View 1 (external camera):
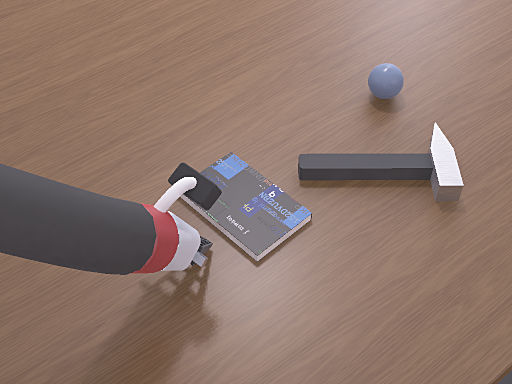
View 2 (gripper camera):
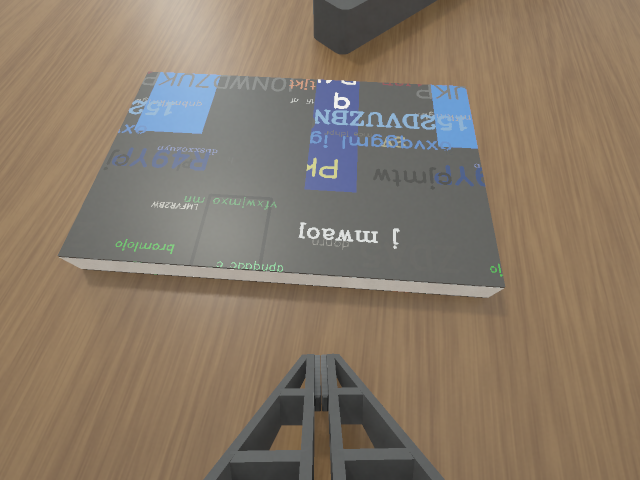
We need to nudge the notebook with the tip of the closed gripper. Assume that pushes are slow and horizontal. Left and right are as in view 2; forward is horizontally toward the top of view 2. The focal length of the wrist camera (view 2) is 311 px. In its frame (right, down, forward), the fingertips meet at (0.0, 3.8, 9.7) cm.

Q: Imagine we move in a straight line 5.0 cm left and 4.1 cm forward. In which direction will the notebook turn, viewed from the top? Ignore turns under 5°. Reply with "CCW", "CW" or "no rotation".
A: CW

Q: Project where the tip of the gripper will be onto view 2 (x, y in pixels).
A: (186, 244)
